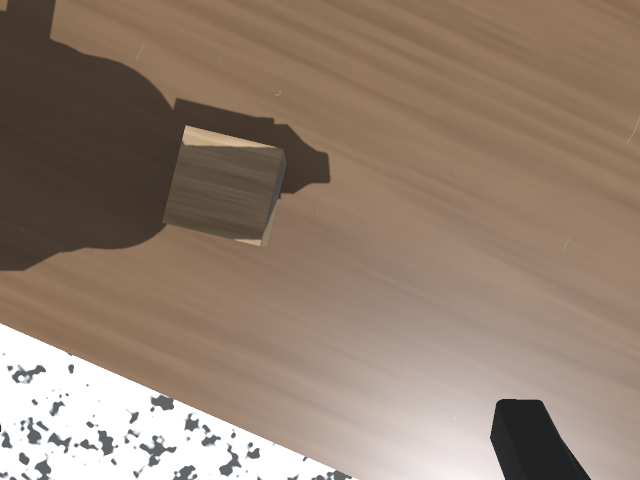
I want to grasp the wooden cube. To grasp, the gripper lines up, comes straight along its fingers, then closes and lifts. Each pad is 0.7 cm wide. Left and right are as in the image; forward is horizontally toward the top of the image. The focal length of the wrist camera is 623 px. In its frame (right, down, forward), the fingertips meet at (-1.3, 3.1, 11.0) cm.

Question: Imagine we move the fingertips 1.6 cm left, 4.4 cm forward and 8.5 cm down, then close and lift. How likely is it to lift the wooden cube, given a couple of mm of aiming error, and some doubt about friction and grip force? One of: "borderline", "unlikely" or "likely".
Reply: borderline
